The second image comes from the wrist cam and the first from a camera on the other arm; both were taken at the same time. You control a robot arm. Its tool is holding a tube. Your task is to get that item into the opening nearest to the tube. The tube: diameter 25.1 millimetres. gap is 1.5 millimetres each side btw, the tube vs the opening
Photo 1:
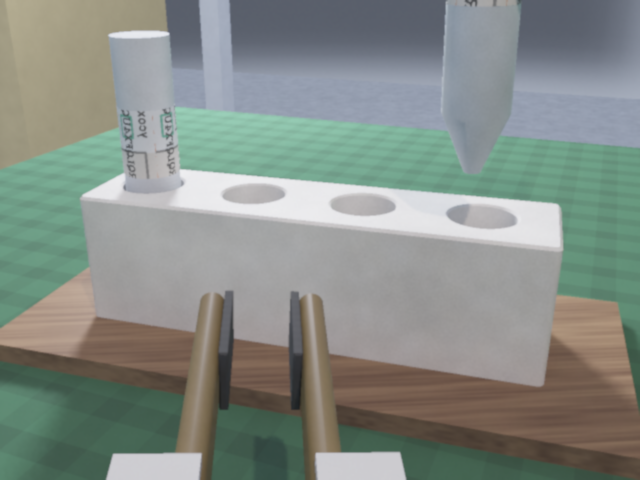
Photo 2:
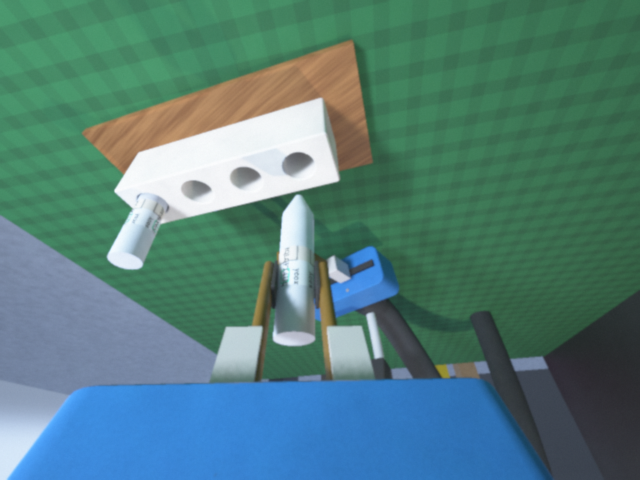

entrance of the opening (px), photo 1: (482, 215)
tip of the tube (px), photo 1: (471, 171)
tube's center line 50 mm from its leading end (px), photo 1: (481, 34)
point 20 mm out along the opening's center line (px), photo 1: (487, 168)
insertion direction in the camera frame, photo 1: [0.00, 0.92, 0.38]
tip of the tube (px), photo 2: (298, 197)
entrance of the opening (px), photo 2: (299, 166)
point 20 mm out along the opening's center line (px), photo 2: (298, 181)
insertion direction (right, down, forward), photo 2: [-0.03, -0.78, 0.63]
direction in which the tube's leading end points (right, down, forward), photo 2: [-0.02, -0.79, 0.61]
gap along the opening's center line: 22.5 mm
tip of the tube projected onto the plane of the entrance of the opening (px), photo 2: (299, 180)
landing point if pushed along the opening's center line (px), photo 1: (467, 227)
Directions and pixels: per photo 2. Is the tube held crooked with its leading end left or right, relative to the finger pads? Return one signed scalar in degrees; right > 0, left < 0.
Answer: 1
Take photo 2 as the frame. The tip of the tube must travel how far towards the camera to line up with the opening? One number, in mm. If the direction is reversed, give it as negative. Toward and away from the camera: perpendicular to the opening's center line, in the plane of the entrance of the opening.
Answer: 15.4
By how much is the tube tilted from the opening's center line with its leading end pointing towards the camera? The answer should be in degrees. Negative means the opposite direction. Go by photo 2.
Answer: 1
